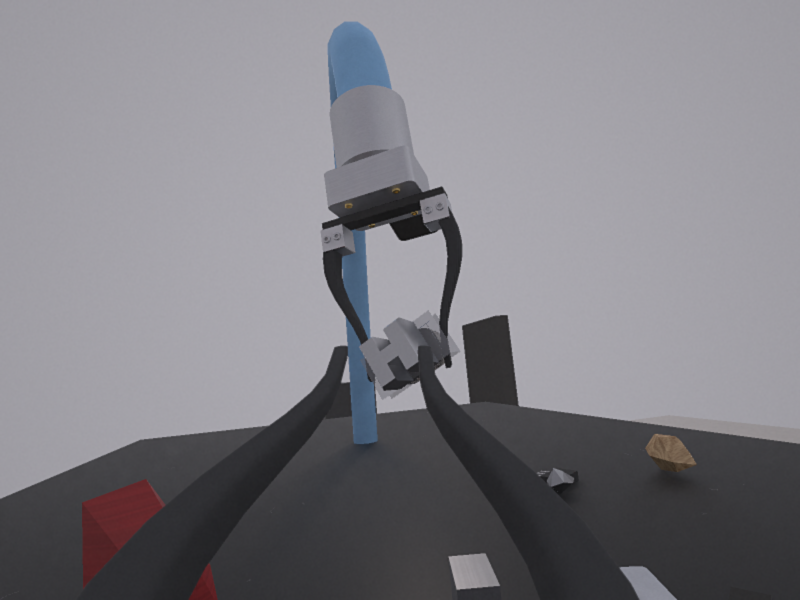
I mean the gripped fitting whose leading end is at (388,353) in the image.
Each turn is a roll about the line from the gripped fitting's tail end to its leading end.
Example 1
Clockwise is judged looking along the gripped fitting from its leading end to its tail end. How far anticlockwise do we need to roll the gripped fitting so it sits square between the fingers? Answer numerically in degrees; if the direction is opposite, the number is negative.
-23
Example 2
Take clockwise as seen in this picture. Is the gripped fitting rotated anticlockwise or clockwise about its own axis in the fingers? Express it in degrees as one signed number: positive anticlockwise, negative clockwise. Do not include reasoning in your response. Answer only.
+23
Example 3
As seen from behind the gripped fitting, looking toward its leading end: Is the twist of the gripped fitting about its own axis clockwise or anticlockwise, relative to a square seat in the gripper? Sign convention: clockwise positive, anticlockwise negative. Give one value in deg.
+23
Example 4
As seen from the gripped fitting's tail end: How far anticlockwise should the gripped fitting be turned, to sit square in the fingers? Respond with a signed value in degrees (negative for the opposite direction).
+23
